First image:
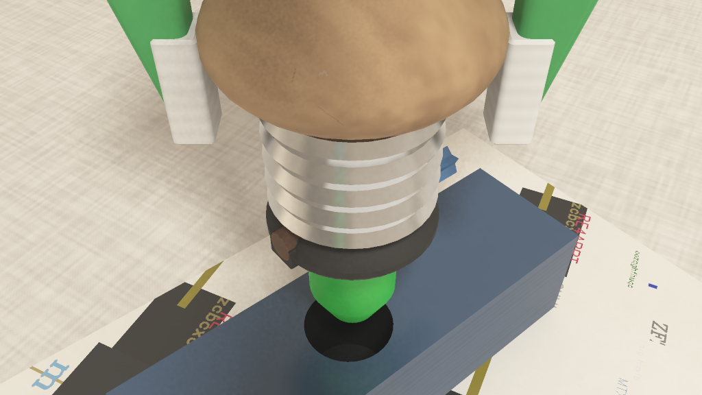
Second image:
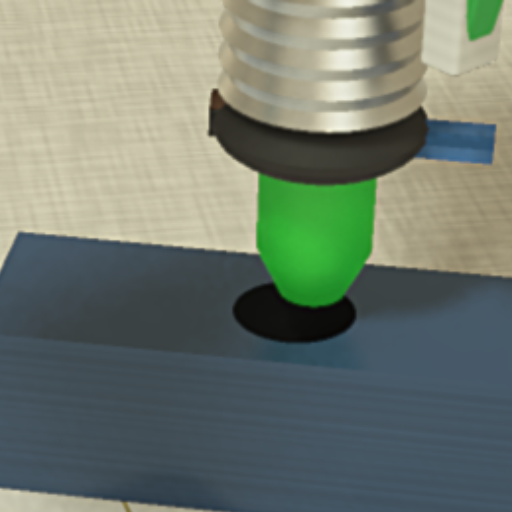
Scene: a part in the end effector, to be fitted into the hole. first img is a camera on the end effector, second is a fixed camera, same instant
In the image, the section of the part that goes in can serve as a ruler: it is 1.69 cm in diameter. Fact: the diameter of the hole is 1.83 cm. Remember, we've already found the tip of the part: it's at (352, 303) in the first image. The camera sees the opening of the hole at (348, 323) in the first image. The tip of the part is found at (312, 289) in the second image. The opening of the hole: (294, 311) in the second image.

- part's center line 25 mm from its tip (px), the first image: (352, 216)
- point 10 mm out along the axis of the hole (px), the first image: (348, 292)
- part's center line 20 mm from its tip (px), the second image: (318, 166)
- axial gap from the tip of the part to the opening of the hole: 3.1 mm
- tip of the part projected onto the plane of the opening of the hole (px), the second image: (311, 307)
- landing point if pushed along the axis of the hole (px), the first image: (352, 312)
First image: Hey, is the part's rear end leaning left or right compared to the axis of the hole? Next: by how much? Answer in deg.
0°
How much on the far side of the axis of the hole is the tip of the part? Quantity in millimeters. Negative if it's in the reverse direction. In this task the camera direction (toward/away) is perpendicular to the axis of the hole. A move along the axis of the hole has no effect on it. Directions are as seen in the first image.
2.6
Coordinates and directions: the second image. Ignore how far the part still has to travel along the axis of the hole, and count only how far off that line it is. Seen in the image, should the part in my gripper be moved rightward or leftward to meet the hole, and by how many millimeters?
Leftward, 2.4 mm
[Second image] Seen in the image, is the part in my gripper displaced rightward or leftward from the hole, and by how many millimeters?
Rightward, 2.4 mm
